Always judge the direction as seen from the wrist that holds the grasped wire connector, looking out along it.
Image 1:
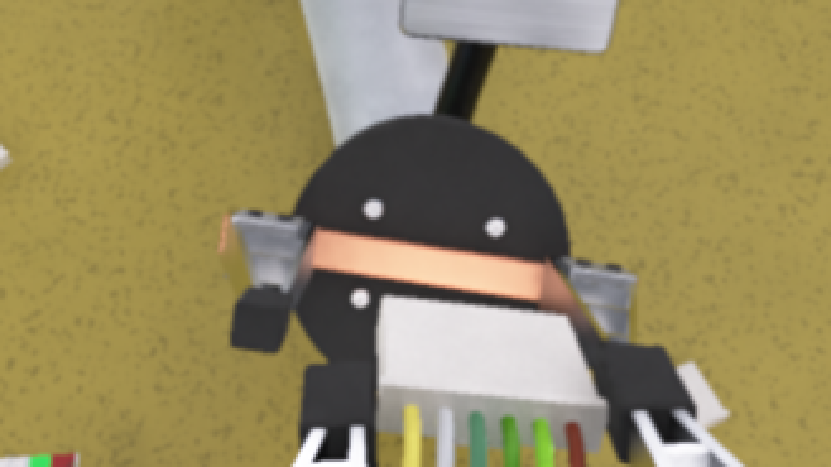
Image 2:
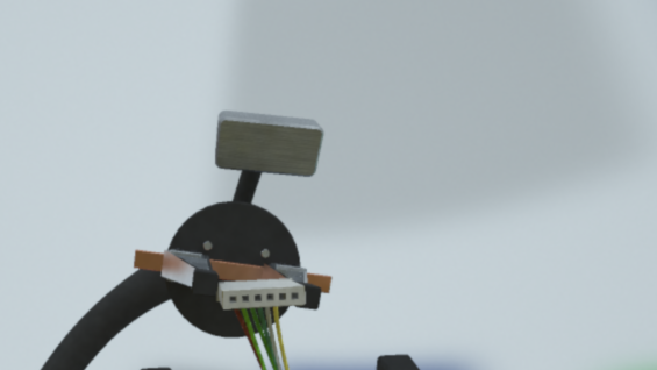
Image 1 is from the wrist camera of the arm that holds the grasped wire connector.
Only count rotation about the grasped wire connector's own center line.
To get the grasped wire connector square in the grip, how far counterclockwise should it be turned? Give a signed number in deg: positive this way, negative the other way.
11
